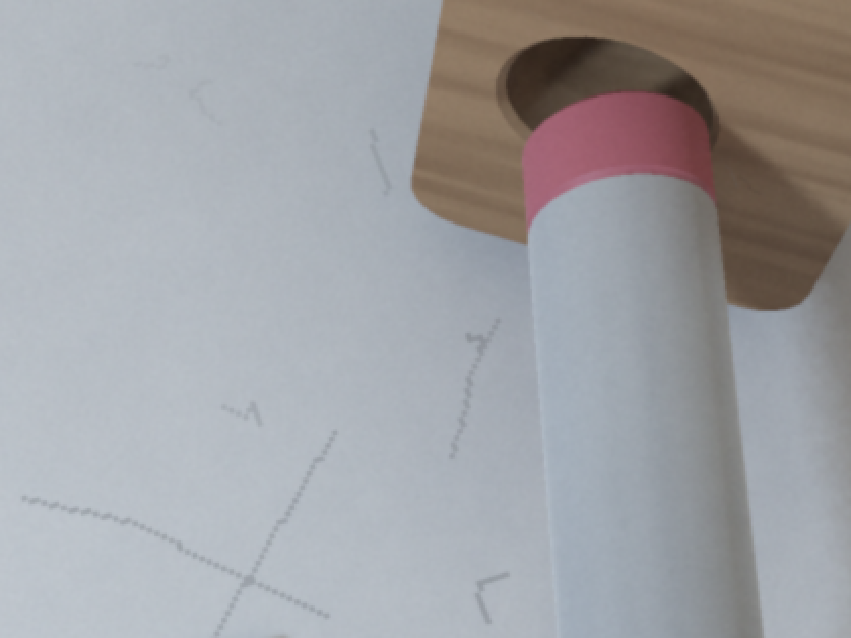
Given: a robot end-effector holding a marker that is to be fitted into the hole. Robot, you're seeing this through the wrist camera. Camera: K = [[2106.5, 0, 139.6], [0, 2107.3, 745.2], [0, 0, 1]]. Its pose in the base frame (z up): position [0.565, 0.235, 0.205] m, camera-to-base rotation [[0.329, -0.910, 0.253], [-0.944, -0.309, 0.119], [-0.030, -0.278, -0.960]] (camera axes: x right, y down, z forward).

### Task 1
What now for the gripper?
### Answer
Tilt the marker's tail end 19.3° to the left and 4.3° further from the camera, pivoting on its leading end. Shift the marker 1.5 mm to the left. Then slide it straight in.
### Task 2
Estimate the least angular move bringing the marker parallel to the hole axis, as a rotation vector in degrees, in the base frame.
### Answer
[0, -4, -19]
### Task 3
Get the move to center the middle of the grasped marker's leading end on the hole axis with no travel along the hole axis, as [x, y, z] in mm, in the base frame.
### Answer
[0.0, 1.5, 0.3]
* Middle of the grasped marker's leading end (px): [613, 141]
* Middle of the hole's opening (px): [605, 110]
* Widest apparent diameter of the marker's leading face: 165 px
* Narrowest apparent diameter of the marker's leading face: 94 px
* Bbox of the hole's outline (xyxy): [503, 41, 710, 174]
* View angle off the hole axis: 55.8°
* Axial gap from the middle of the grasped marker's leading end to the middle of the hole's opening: 2.6 mm
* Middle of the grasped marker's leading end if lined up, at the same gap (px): [597, 134]
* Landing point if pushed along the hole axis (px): [621, 117]
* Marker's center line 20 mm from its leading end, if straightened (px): [552, 328]
